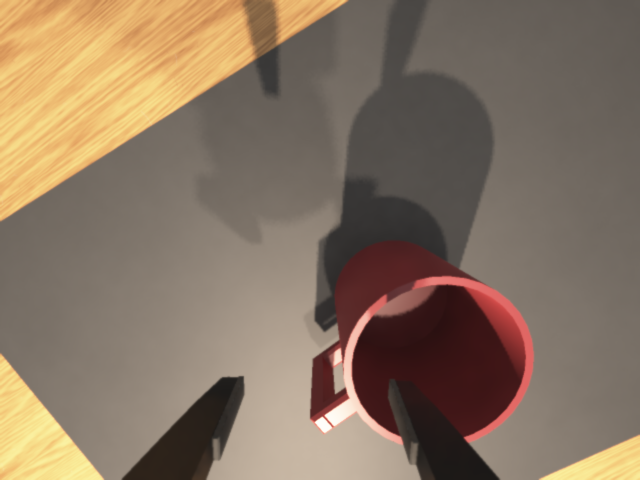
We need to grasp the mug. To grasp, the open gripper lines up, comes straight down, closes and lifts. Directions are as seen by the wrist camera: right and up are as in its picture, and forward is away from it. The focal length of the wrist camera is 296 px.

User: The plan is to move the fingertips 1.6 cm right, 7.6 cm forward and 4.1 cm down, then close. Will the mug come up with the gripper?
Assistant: No

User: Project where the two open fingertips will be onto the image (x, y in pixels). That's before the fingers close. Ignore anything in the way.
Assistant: (300, 390) and (386, 391)

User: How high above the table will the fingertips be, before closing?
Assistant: 4.3 cm

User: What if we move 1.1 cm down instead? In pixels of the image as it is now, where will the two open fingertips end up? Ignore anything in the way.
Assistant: (244, 412) and (388, 415)

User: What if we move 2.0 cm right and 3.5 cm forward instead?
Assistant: (302, 350) and (412, 353)
